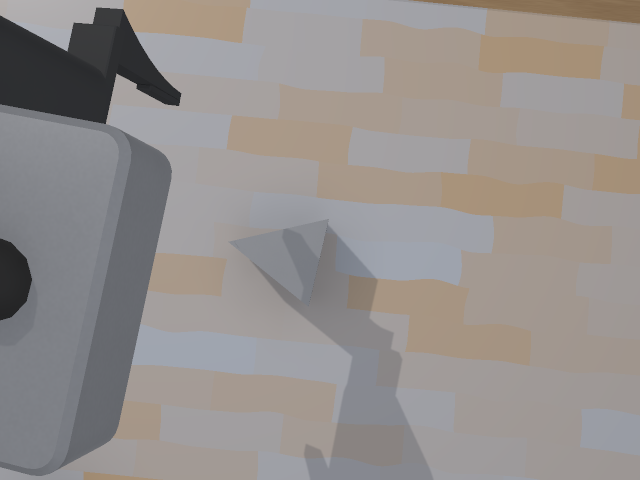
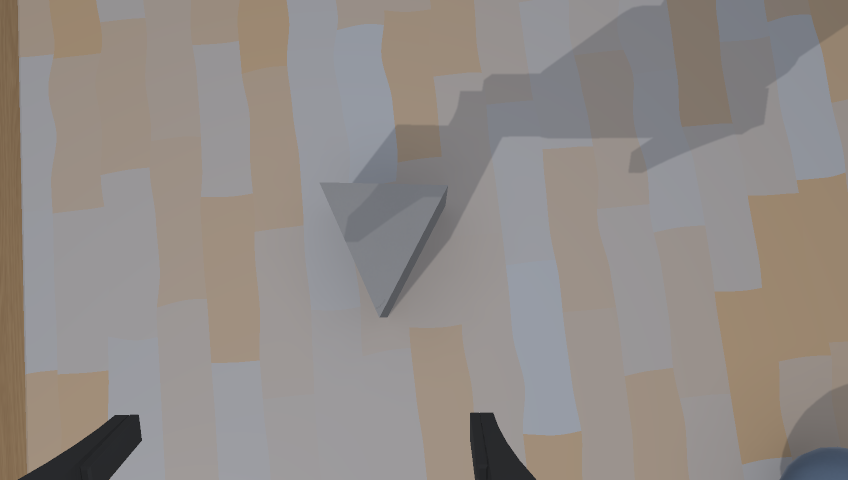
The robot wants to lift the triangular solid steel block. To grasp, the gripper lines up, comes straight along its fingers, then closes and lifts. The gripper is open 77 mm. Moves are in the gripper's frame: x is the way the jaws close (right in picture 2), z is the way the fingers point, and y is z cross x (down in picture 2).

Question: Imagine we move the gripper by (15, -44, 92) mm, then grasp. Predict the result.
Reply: It's held firmly, and lifts cleanly.

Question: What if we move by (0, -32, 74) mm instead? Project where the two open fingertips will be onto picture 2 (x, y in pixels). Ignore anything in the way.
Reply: (229, 228) and (456, 226)

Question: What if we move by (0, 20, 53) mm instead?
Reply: (222, 399) and (458, 398)
